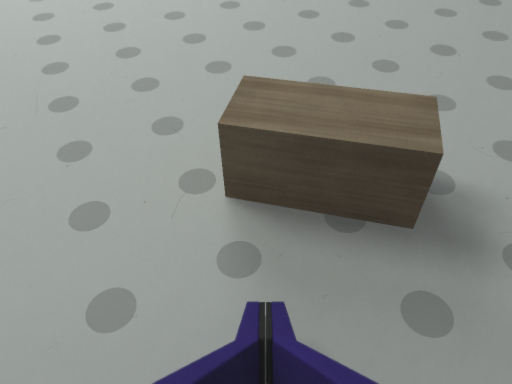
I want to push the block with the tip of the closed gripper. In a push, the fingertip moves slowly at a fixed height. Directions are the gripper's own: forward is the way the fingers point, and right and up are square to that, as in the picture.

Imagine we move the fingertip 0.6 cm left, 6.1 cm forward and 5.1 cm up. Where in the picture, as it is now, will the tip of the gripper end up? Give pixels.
[251, 164]

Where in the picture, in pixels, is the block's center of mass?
[325, 149]

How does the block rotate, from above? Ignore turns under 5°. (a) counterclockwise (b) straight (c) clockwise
c
